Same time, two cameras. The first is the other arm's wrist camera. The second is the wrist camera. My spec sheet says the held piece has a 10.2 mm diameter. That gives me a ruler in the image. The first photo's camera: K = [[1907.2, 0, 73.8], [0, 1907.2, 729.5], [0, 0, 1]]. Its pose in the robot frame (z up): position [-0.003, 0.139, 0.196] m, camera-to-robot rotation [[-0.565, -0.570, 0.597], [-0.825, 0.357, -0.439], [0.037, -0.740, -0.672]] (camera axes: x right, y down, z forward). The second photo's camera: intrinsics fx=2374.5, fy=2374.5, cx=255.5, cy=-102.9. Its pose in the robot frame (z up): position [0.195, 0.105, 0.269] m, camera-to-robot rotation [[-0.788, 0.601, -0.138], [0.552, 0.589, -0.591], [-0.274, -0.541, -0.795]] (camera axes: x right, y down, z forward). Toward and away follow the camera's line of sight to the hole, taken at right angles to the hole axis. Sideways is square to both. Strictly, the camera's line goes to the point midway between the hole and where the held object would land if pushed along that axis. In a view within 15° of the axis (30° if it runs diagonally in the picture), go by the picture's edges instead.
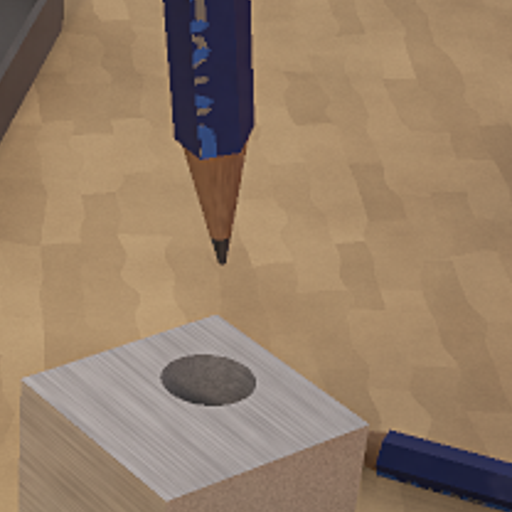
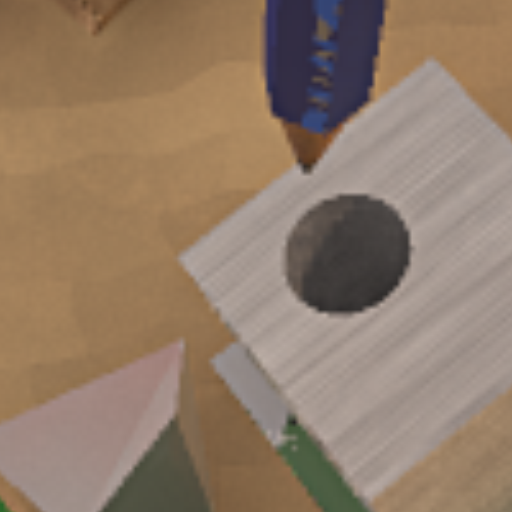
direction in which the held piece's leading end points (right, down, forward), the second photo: [-0.02, 0.44, 0.90]
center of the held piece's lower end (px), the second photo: (306, 168)
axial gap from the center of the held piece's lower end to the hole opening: 1.88 cm
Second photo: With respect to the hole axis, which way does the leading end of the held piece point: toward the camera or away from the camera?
away
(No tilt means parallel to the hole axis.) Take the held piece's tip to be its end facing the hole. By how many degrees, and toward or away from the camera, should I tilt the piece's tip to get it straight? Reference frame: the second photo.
15 degrees, toward the camera.
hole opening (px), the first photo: (208, 379)
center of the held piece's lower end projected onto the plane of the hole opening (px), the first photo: (210, 382)
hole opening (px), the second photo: (346, 253)
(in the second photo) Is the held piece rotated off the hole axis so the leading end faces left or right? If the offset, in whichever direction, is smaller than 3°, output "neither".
left
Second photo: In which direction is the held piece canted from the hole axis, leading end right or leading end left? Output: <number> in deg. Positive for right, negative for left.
-11
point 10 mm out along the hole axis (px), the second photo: (322, 211)
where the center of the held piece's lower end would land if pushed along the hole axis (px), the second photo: (353, 250)
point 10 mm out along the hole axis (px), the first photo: (214, 317)
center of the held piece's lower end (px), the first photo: (222, 262)
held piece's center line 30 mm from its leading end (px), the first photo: (211, 84)
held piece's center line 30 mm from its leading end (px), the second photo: (319, 49)
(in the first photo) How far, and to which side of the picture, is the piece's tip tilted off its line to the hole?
6° to the right
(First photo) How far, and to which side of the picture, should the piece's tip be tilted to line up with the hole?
6° to the left
